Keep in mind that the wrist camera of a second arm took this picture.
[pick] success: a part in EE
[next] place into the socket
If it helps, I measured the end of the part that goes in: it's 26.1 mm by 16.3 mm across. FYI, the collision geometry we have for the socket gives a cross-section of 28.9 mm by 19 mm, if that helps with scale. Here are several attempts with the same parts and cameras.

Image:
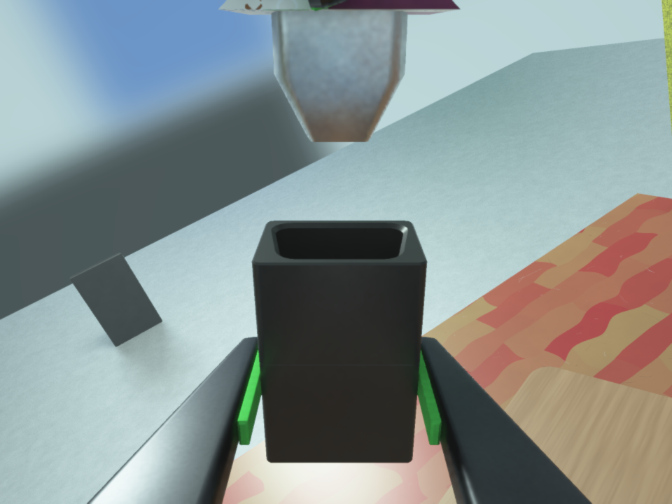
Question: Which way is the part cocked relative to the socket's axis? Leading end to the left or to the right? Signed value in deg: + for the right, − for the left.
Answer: 0.0
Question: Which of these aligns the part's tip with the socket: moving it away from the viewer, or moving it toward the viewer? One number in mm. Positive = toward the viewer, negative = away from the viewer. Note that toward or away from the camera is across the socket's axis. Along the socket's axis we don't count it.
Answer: 0
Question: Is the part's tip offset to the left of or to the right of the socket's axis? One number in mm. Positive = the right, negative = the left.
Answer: 0
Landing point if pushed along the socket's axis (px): [339, 239]
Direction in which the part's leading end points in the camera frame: [0.00, 0.92, 0.40]

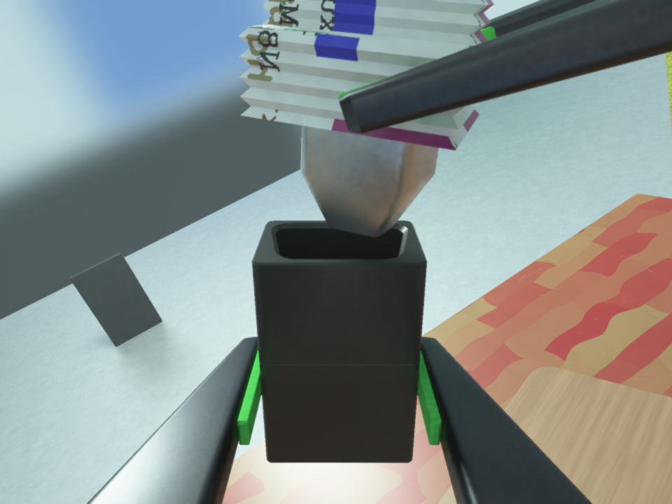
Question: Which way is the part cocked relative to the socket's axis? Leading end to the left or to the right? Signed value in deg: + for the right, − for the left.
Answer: -3.9
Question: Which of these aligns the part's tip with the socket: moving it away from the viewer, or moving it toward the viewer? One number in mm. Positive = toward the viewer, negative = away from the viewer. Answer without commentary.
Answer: -2
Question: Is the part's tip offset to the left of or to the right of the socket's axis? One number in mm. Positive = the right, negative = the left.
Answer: 4
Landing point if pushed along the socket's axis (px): [358, 243]
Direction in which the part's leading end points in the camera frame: [-0.07, 0.88, 0.46]

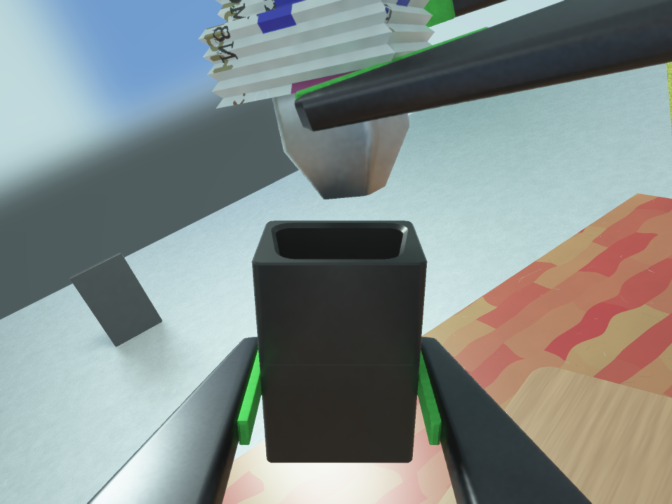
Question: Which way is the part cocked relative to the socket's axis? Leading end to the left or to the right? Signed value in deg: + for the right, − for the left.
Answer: 10.8
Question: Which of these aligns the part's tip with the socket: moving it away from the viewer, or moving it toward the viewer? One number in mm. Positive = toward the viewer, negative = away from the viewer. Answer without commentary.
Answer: 5
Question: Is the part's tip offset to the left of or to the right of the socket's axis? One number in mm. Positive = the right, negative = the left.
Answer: 3
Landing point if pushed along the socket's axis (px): [351, 230]
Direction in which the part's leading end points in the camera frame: [0.19, 0.93, 0.31]

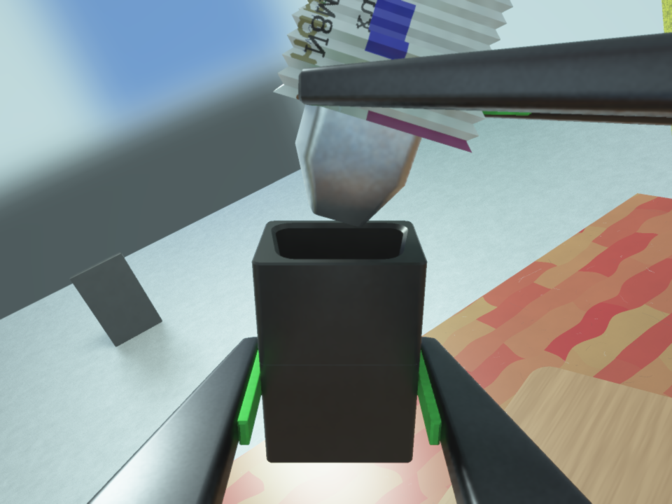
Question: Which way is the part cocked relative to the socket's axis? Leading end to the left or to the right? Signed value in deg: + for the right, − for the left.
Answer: -16.7
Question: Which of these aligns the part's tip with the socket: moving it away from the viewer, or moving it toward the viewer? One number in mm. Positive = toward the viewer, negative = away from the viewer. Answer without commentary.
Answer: 5
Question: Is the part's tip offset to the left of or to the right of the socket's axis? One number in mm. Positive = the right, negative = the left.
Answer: 0
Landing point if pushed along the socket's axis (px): [337, 231]
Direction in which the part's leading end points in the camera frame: [-0.29, 0.89, 0.34]

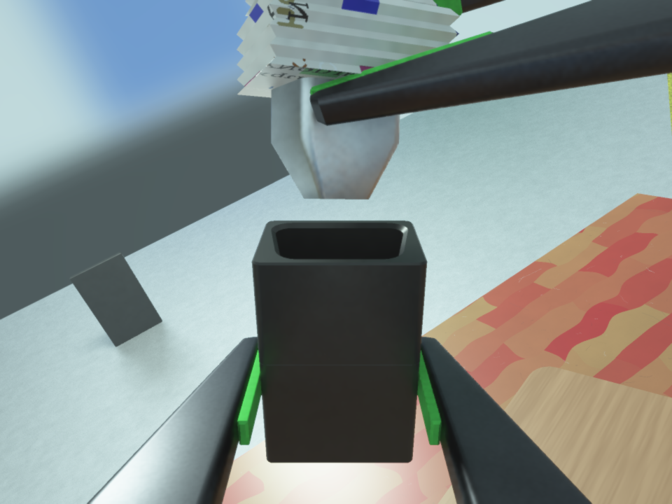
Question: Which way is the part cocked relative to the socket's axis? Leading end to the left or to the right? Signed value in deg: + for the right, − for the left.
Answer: -0.8
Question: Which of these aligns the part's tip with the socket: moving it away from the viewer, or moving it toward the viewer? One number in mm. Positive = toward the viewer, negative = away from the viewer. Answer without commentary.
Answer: 2
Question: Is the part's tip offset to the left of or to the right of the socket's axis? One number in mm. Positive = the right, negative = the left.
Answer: 0
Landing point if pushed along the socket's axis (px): [338, 235]
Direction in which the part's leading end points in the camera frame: [-0.01, 0.99, 0.10]

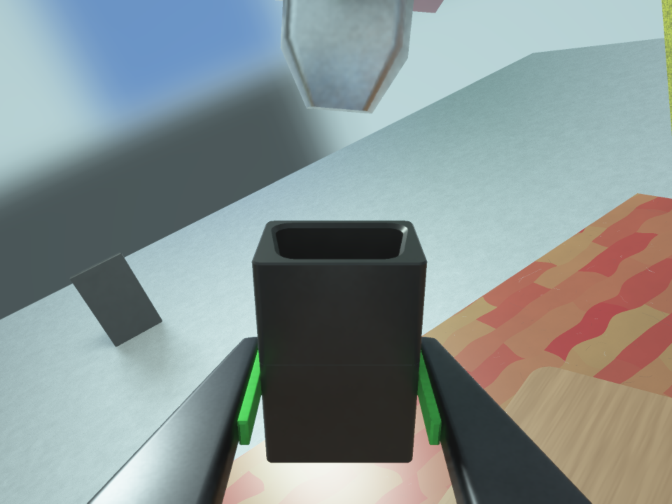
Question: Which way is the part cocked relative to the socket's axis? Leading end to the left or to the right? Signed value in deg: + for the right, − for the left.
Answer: -4.6
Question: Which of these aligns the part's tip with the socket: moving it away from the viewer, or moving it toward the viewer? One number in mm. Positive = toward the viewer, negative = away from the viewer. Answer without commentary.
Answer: 2
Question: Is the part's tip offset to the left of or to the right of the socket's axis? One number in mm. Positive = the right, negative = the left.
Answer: 0
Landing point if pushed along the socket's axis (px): [339, 235]
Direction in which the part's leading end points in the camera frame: [-0.08, 0.97, 0.21]

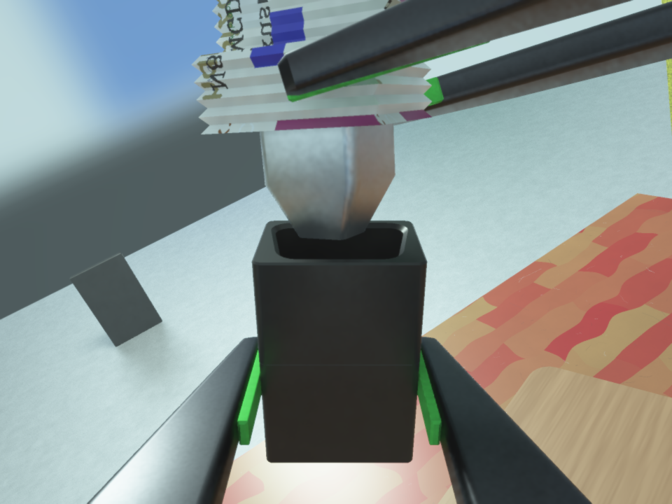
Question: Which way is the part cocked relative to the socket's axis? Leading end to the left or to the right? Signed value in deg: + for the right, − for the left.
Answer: 3.7
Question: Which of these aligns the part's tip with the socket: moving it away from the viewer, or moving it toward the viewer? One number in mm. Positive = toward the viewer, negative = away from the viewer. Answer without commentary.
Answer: 0
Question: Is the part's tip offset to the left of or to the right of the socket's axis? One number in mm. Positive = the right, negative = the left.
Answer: -2
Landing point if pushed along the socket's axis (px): [329, 239]
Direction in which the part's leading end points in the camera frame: [0.07, 0.96, 0.27]

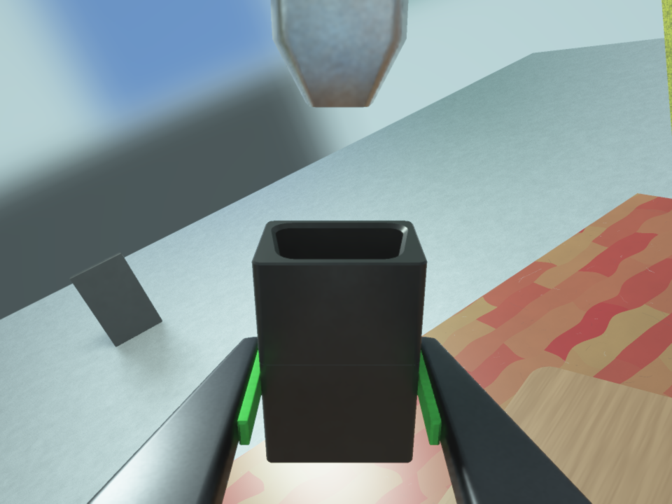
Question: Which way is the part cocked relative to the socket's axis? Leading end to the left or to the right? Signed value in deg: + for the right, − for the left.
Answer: 0.0
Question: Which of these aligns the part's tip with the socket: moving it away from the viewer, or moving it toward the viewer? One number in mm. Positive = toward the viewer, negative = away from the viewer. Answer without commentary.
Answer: 0
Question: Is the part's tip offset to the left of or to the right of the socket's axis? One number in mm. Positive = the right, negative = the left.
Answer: 0
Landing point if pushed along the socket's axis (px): [339, 239]
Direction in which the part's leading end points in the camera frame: [0.00, 0.92, 0.40]
